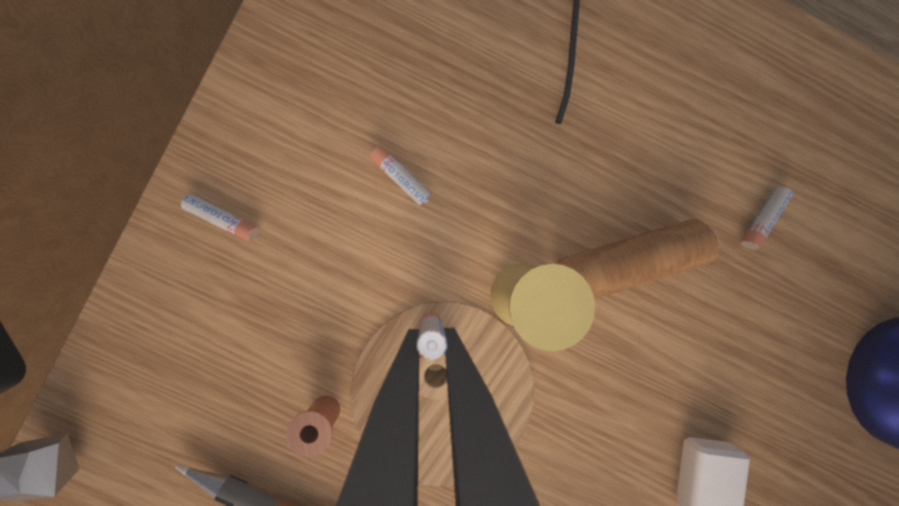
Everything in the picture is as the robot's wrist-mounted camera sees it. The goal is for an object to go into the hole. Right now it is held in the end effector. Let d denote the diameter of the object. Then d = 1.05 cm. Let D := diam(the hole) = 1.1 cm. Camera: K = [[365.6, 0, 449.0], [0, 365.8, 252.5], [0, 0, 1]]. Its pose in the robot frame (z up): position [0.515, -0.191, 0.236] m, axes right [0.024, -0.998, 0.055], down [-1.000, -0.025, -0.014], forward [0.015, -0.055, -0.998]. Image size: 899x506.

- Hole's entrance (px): (435, 375)
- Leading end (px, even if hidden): (431, 323)
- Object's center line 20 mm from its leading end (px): (431, 331)
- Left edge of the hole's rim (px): (424, 376)
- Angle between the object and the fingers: 26.1°
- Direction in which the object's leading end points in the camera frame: [-0.05, 0.01, 1.00]
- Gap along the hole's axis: 0.2 mm
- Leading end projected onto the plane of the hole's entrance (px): (431, 323)
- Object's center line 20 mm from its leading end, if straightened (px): (431, 331)

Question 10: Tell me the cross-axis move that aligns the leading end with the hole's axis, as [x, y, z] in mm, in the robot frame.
[-24.9, -2.8, 0.0]

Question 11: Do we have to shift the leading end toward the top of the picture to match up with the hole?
No

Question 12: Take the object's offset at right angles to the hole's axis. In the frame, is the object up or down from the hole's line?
It's up from the line in the frame.

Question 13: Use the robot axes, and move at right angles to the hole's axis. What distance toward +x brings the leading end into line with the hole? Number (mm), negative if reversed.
-24.9

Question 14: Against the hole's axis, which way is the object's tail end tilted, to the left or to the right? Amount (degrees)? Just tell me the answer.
0.0°

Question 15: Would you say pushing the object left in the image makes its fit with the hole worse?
Yes

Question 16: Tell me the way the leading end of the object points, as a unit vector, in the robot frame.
[0.00, 0.00, -1.00]
